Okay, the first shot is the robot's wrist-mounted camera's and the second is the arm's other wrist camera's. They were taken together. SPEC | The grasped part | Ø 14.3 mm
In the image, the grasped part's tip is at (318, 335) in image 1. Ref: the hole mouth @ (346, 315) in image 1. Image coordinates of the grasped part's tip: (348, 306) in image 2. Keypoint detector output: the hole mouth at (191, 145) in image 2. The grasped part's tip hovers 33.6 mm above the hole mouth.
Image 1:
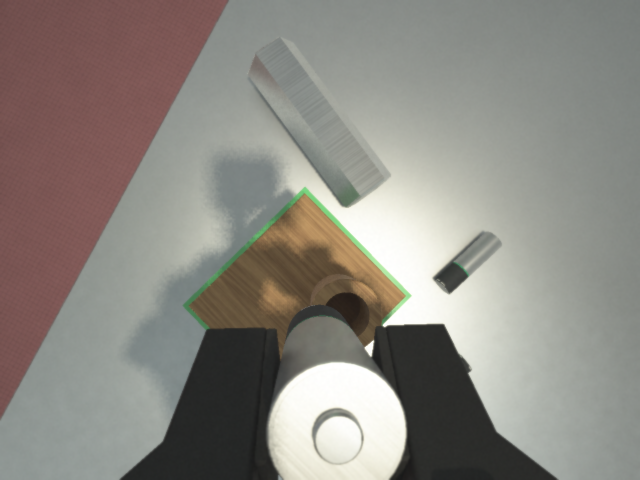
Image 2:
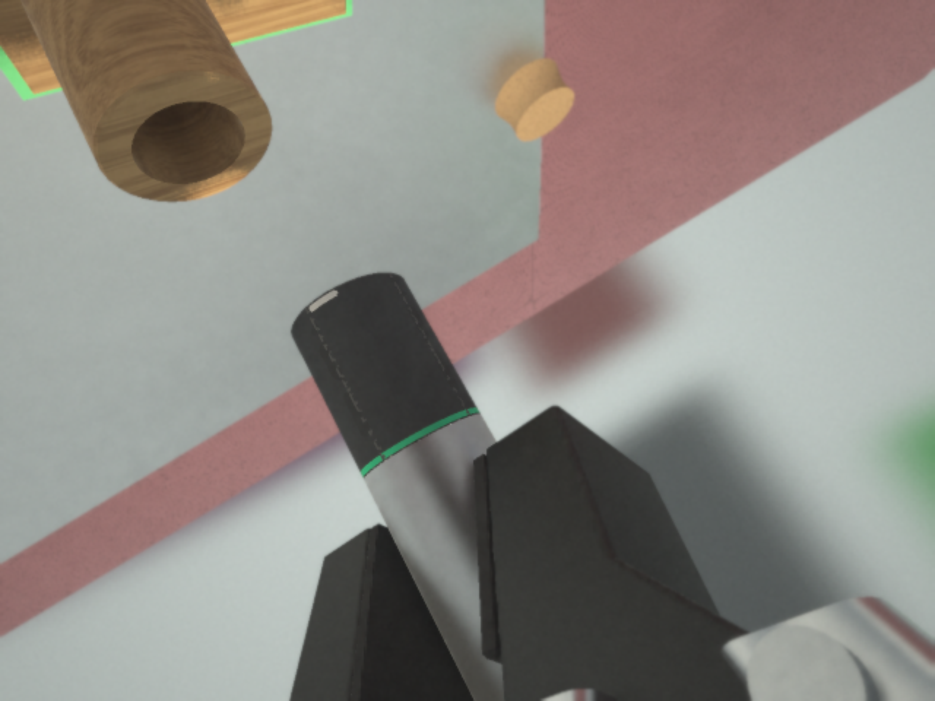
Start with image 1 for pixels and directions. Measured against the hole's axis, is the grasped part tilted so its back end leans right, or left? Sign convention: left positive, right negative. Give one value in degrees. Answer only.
-1
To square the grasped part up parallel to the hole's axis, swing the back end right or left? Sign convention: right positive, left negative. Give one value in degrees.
-1
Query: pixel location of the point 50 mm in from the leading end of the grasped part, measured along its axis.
(337, 434)
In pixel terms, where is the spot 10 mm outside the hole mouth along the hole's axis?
(349, 320)
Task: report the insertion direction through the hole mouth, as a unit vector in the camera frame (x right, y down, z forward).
[-0.02, 0.05, 1.00]
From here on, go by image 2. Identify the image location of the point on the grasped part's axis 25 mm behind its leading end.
(453, 502)
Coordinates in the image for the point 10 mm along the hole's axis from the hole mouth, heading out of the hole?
(221, 202)
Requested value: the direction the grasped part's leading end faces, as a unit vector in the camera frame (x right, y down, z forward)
[-0.49, -0.84, 0.22]
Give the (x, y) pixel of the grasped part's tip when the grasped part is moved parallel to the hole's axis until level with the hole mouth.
(229, 95)
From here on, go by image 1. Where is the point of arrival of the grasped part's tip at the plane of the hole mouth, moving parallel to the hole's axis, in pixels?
(316, 314)
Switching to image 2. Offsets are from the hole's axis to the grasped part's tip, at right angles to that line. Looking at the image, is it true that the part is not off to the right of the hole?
No
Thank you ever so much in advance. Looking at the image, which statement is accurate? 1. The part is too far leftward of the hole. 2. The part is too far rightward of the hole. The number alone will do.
2
